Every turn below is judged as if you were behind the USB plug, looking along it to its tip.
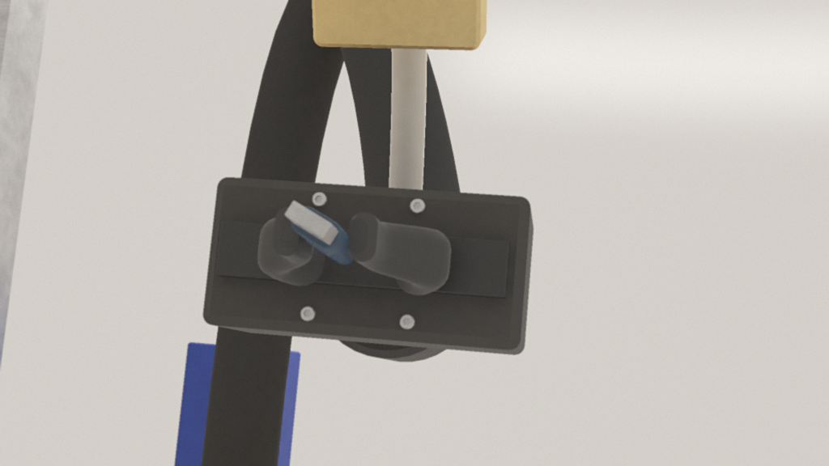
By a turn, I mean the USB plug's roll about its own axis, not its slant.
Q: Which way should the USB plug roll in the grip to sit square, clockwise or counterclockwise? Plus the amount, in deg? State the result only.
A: clockwise, 26.9°
